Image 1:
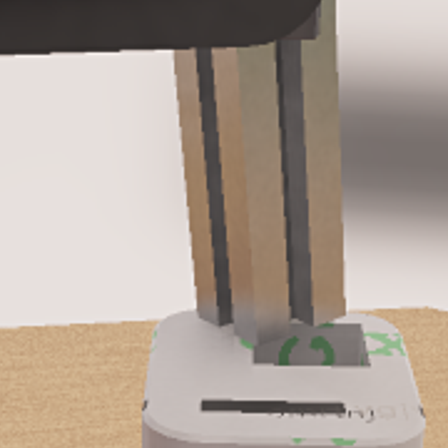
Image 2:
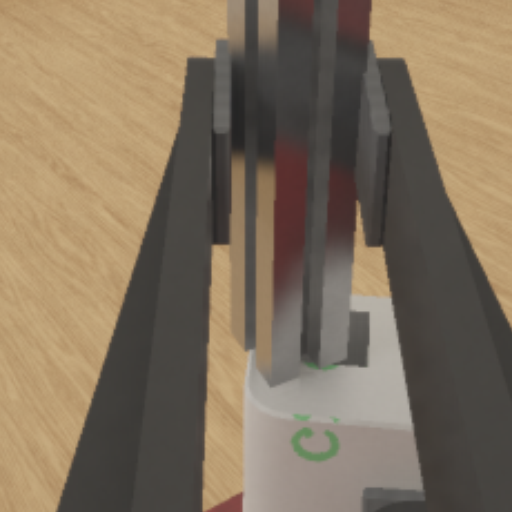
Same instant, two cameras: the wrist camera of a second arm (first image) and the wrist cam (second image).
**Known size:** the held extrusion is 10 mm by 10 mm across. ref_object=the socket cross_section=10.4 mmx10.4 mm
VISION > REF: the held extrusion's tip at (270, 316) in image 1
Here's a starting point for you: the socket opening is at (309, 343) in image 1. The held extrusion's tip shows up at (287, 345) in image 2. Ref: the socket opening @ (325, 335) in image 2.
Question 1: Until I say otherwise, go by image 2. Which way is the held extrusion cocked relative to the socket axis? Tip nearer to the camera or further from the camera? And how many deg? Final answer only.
6 degrees further

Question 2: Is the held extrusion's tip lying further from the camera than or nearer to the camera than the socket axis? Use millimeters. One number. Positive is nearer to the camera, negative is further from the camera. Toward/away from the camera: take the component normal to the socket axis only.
3.3

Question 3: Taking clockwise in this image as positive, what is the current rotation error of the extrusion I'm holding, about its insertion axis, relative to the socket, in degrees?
-34°

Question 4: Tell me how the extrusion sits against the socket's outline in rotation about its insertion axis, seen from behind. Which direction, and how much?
Counterclockwise, 34 degrees

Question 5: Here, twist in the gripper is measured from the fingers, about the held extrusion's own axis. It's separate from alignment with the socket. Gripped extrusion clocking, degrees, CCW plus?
+28°

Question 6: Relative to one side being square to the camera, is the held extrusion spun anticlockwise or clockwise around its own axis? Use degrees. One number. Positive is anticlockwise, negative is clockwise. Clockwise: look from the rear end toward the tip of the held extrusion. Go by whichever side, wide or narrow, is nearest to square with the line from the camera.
31
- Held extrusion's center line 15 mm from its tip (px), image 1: (260, 156)
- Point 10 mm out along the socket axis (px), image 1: (315, 236)
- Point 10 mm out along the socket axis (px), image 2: (329, 267)
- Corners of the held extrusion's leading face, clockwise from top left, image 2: (230, 331), (303, 305), (346, 358), (270, 388)
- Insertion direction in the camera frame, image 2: [0.01, 0.87, 0.50]
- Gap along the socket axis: 0.9 mm
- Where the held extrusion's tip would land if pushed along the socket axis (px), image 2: (287, 350)
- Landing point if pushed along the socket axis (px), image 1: (270, 325)
